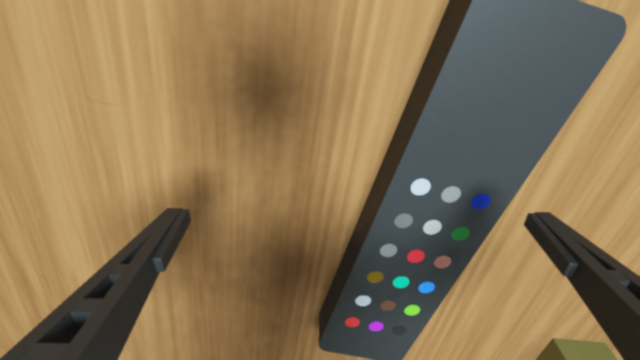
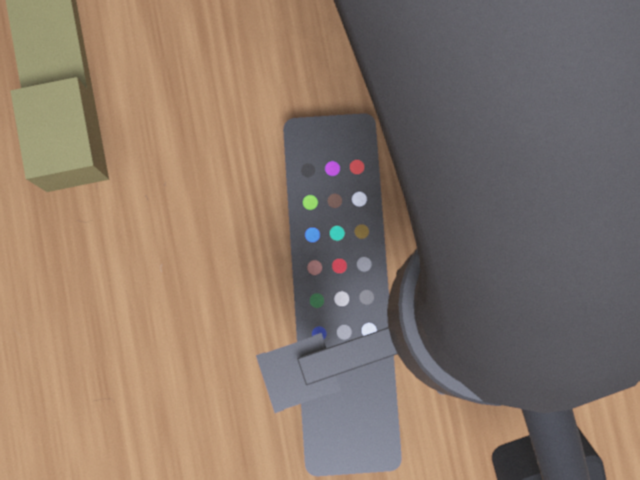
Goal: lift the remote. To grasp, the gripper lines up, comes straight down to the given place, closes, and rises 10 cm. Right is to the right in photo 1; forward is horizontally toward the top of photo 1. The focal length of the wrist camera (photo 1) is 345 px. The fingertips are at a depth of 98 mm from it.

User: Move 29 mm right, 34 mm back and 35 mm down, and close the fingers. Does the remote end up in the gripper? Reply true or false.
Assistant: true

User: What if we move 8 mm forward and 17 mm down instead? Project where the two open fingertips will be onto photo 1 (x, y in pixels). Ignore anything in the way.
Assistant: [203, 161] and [505, 164]

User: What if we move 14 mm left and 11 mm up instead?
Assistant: [121, 240] and [490, 244]

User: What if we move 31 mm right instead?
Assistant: [299, 215] and [635, 218]

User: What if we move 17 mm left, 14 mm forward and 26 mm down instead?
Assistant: [157, 131] and [446, 134]

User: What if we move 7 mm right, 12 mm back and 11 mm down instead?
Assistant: [228, 222] and [517, 225]

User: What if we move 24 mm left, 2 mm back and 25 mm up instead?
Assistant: [52, 287] and [470, 292]

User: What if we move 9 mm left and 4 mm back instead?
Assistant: [163, 225] and [490, 228]
